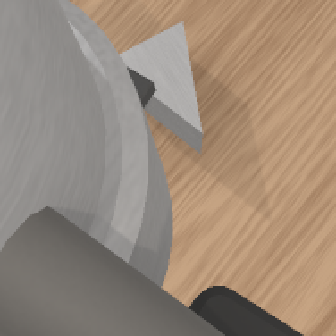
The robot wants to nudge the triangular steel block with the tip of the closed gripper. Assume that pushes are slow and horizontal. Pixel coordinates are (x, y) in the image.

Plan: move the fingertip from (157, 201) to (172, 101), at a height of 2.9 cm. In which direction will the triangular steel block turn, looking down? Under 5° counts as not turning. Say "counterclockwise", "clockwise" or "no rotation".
counterclockwise
